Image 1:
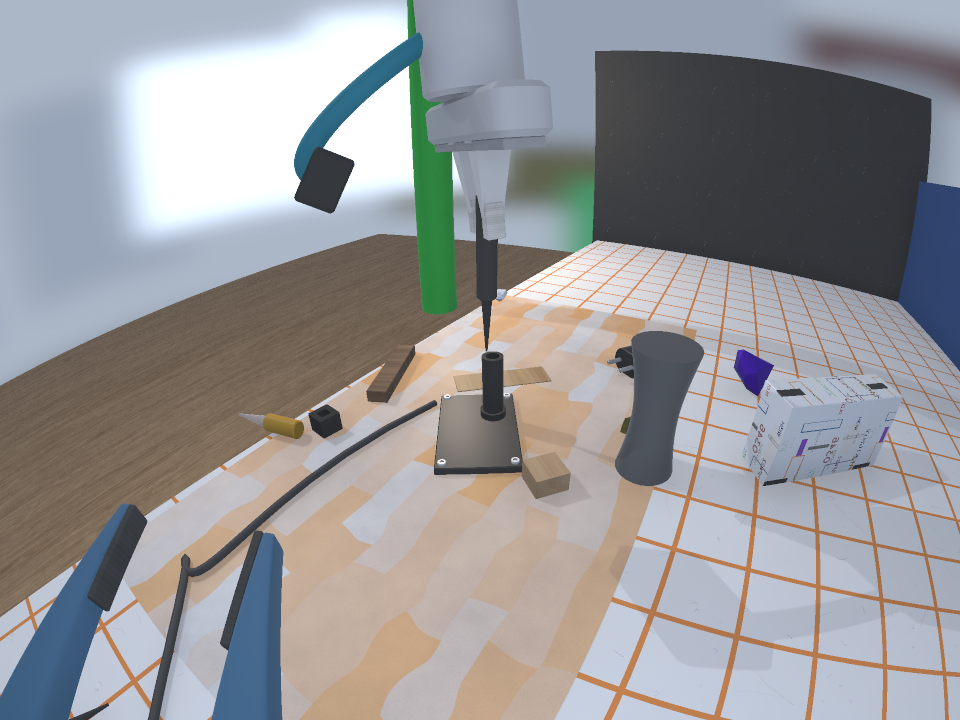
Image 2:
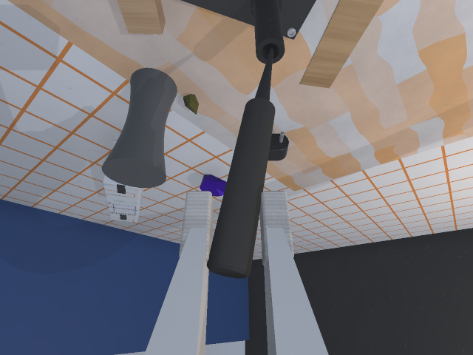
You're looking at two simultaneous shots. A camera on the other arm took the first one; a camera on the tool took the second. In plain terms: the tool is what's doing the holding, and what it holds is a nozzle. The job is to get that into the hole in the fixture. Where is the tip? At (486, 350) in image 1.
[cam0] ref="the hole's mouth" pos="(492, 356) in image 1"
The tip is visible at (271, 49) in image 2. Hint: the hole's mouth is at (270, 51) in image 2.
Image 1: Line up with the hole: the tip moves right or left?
Right

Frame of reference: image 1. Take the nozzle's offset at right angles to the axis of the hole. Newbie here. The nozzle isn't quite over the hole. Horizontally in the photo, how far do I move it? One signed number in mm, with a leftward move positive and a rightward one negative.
-4.6 mm

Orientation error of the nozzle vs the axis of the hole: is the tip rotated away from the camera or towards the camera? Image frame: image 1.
Away

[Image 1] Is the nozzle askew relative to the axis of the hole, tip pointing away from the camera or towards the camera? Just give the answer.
Away

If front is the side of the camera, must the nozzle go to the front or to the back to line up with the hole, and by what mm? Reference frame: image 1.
To the back, 1.7 mm.

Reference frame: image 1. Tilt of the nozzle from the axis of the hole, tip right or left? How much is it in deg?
Left, 1°
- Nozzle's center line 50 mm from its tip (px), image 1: (486, 293)
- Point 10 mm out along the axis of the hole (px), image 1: (492, 344)
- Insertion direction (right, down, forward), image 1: [0.02, 0.89, 0.45]
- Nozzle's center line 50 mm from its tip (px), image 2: (259, 113)
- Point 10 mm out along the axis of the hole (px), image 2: (271, 63)
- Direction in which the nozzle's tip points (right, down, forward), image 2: [0.19, -0.84, 0.51]
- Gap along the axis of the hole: 5.2 mm
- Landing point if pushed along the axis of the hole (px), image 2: (271, 43)
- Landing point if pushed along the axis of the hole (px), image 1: (486, 357)

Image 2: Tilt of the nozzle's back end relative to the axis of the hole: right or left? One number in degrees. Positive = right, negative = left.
-10
